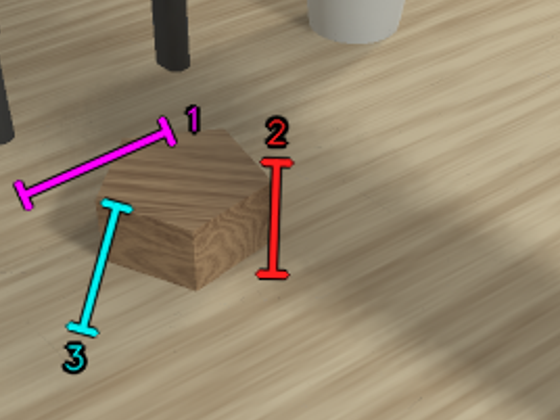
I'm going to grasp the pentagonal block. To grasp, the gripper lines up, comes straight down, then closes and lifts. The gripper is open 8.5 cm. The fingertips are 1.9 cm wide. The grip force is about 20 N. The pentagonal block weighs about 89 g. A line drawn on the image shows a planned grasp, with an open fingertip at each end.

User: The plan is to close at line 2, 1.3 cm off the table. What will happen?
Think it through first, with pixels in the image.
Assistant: Open fingertips: (272, 274) and (276, 162)
Way in: clear.
The fingers overlap it by 2.2 cm from their tips.
They only catch its edge, so the first finger pushes it aside.
Answer: A finger catches its edge, and pushes it aside.
